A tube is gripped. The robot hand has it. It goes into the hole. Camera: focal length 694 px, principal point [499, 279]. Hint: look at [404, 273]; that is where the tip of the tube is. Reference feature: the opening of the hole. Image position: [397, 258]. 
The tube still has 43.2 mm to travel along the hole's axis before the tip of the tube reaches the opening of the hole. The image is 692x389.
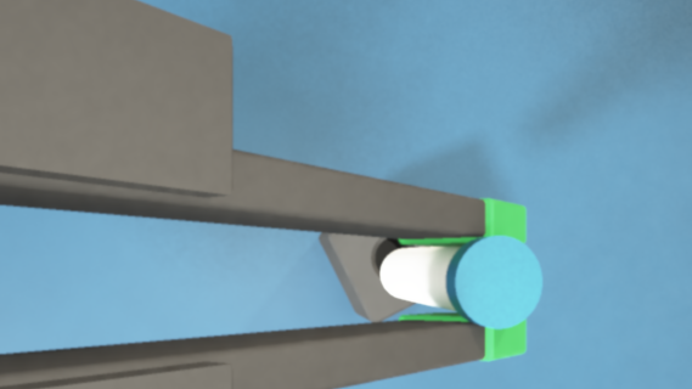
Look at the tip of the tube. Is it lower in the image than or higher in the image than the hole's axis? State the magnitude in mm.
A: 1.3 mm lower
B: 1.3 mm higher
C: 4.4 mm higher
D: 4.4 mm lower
D
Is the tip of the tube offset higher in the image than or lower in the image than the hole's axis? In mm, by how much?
lower, 4.4 mm
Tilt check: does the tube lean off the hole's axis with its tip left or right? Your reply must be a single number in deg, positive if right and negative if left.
-1
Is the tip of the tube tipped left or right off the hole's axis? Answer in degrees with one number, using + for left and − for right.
1
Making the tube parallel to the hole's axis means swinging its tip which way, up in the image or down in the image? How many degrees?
0°
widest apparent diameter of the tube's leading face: 45 px
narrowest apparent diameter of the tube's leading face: 44 px
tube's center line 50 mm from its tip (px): [456, 278]
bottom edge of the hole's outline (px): [397, 280]
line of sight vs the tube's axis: 13°
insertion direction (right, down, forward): [-0.34, -0.03, 0.94]
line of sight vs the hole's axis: 11°
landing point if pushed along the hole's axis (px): [379, 270]
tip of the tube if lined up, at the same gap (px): [426, 258]
